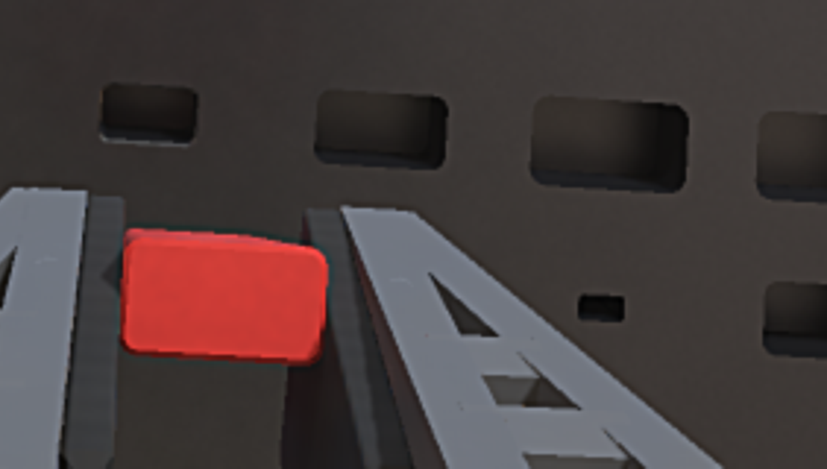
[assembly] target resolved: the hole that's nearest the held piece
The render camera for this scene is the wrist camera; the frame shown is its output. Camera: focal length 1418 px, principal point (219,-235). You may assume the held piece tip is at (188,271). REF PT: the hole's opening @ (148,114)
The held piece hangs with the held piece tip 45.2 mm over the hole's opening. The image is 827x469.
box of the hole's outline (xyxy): [99, 84, 198, 144]
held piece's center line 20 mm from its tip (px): (207,288)
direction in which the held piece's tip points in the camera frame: [-0.07, 0.30, 0.95]
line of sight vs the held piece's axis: 4°
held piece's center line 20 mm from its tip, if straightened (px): (203,385)
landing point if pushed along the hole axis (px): (169,138)
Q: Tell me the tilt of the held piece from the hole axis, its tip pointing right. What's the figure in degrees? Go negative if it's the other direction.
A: -1
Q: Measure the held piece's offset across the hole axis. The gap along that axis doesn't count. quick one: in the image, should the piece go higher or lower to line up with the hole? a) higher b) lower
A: a
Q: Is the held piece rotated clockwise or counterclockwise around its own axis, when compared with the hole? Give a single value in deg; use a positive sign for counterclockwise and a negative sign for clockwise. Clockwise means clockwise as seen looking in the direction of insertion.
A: 0
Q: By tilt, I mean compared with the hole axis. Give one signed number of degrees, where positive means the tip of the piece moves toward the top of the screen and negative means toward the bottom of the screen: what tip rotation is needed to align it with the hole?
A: 13
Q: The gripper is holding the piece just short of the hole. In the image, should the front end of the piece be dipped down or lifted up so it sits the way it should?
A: up
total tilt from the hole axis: 13°
